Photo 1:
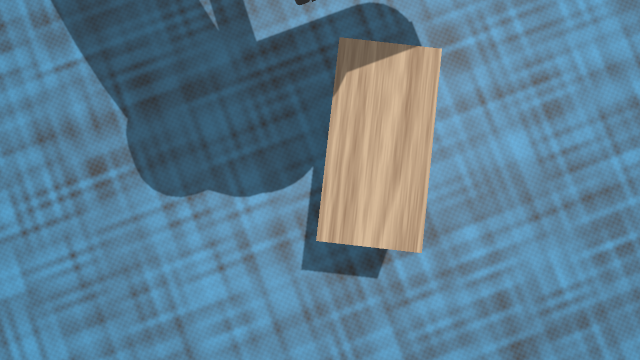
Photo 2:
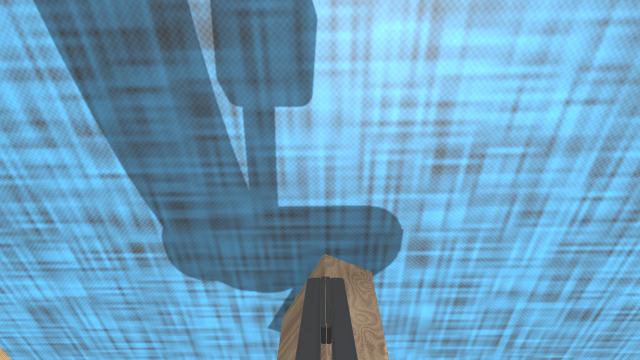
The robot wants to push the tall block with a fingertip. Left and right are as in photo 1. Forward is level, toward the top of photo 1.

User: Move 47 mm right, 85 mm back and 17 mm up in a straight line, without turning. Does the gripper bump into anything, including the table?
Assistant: Yes.
